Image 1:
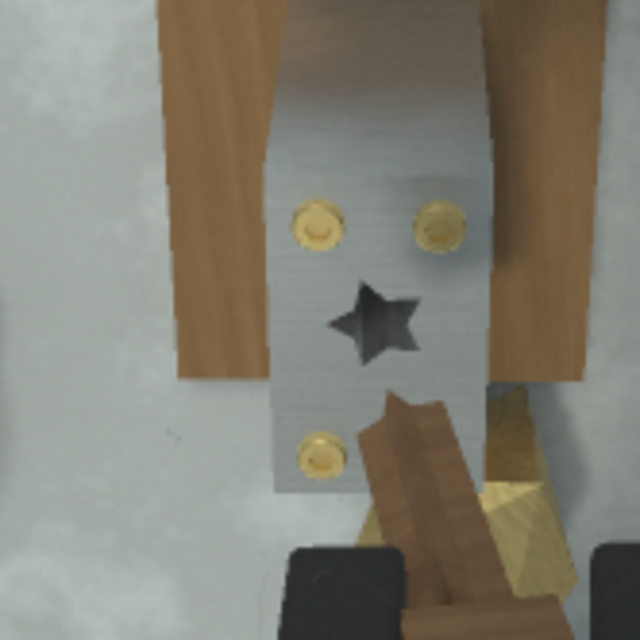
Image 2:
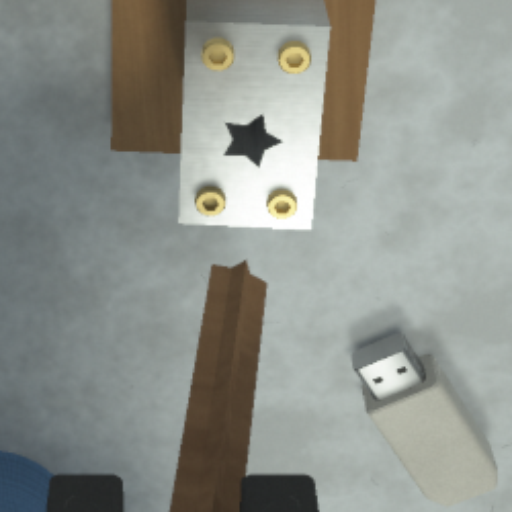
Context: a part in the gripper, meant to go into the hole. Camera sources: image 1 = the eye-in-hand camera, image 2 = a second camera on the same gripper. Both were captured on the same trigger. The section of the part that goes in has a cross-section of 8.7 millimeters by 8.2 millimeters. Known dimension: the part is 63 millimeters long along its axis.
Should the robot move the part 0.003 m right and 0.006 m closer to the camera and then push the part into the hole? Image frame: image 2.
No. Tilt the part's back end 8° right and 9° closer to the camera, pivoting on its tip. Roll it 2° clockwise, as seen from its back end. Then make that move, and slide it straight in.
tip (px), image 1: [404, 430]
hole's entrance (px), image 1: [378, 324]
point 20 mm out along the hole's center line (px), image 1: [375, 425]
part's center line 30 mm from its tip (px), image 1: [451, 580]
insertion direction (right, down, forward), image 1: [-0.07, -0.51, 0.86]
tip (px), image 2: [236, 279]
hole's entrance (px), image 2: [250, 140]
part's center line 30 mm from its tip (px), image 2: [211, 457]
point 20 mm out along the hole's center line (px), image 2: [255, 206]
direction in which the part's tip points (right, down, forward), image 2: [0.18, -0.54, 0.82]
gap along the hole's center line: 0.030 m
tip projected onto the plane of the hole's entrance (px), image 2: [232, 170]
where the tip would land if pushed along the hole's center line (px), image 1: [405, 274]
